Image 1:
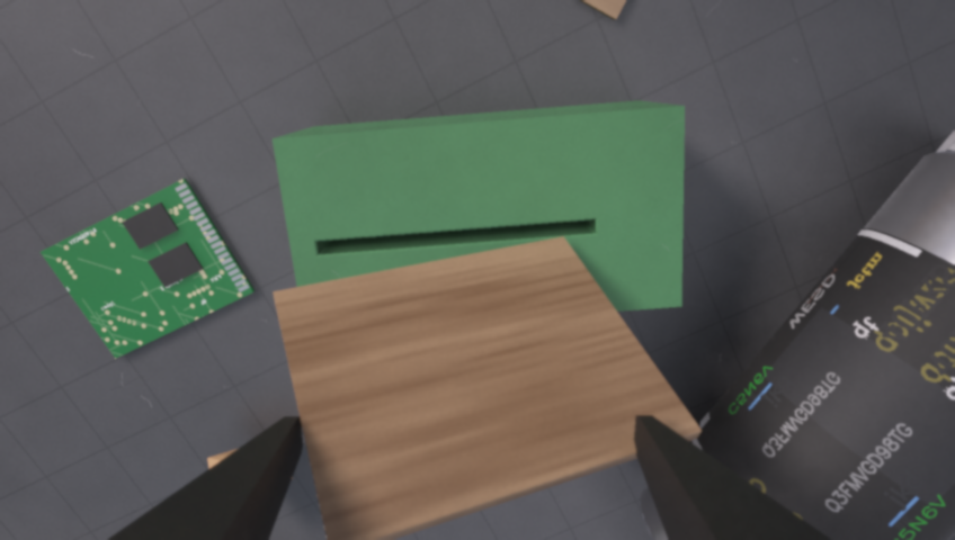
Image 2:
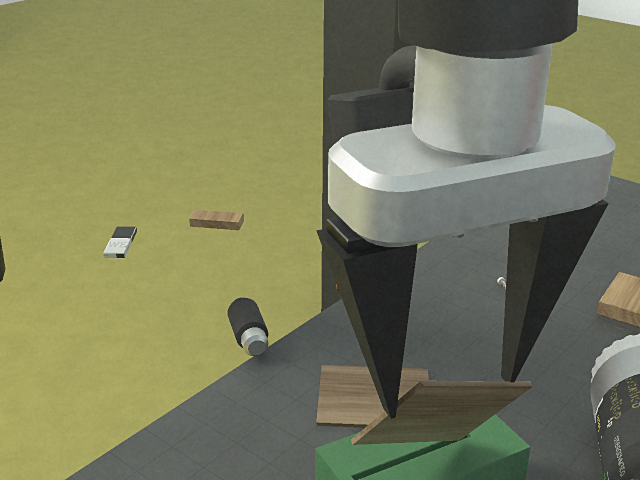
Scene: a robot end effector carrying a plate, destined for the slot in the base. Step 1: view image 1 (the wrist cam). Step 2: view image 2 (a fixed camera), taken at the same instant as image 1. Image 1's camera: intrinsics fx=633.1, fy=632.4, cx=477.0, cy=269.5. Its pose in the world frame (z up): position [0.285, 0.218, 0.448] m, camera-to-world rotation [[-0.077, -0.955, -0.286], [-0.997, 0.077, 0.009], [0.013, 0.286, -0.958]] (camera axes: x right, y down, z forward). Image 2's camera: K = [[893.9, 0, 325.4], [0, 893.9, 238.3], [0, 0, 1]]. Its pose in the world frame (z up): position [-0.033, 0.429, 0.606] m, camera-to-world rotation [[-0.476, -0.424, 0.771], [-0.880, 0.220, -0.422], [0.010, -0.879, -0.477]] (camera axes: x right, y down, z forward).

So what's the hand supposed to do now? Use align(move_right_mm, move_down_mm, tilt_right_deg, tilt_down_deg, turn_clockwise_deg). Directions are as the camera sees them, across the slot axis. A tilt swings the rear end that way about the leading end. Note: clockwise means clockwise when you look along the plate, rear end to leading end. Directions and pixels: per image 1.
align(6.0, -3.1, -21, -27, -5)
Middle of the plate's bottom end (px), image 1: [429, 265]
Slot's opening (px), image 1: [456, 237]
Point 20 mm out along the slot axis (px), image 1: [454, 259]
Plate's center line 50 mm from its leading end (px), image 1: [516, 451]
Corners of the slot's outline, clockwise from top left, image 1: [315, 241], [596, 219], [596, 233], [317, 255]
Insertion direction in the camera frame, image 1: [-0.01, -0.29, 0.96]
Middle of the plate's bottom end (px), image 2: [407, 440]
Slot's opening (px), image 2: [413, 455]
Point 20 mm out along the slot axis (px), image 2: [415, 424]
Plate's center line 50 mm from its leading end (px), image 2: [469, 391]
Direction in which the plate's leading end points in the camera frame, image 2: [-0.51, 0.59, 0.63]
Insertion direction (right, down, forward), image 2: [-0.01, 0.88, 0.48]
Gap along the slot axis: 14.3 mm
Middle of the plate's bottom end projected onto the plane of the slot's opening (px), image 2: [405, 462]
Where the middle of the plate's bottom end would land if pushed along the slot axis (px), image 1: [432, 249]

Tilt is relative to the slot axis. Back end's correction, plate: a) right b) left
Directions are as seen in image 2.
b
